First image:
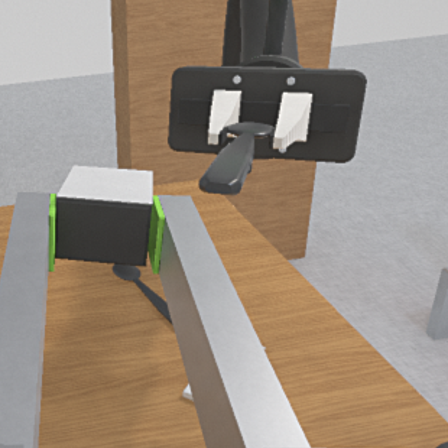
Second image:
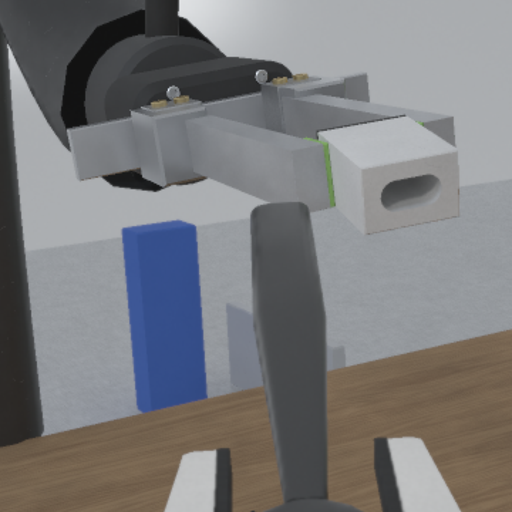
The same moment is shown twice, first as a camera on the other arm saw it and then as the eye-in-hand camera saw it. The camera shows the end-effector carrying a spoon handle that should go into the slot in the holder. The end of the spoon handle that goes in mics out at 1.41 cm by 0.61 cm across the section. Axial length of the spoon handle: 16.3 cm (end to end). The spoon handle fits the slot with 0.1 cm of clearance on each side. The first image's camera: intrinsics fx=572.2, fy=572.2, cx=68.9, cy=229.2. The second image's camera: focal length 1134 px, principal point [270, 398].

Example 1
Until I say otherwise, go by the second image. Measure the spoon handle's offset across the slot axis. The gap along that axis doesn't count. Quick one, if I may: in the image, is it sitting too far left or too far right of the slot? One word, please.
left

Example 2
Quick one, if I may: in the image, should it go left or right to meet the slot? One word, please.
right

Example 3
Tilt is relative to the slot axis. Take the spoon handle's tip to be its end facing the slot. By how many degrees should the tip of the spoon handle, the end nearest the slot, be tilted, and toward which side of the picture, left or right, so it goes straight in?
13° to the left

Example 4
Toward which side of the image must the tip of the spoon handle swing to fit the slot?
Left

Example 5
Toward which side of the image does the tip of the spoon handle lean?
Right

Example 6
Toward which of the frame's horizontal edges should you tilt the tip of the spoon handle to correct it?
Toward the bottom edge

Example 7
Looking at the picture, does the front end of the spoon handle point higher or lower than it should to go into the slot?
higher

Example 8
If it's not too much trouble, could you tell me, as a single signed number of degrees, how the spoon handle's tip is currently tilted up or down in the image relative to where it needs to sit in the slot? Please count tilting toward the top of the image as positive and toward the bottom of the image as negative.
+2°
